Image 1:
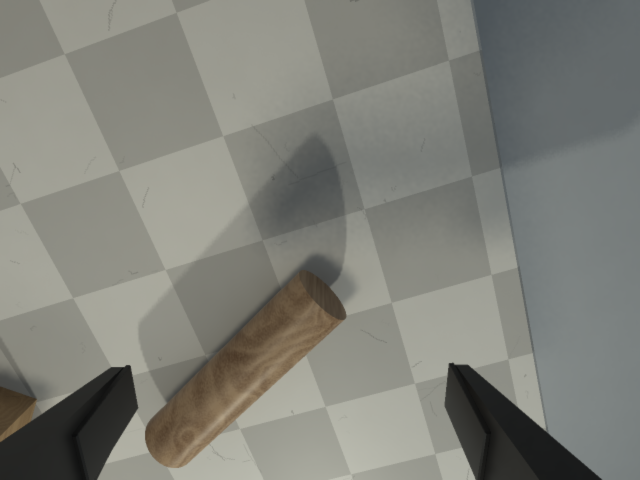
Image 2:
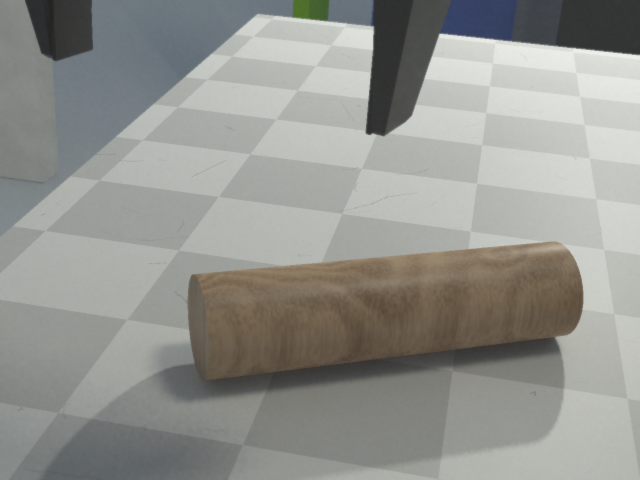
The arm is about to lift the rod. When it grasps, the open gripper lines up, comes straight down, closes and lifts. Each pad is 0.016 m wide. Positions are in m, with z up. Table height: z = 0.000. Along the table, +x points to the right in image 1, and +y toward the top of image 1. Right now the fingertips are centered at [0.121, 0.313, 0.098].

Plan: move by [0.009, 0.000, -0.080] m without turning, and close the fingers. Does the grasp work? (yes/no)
no

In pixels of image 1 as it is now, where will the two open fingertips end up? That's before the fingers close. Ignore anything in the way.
[225, 280] and [415, 278]

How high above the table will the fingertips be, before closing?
0.018 m
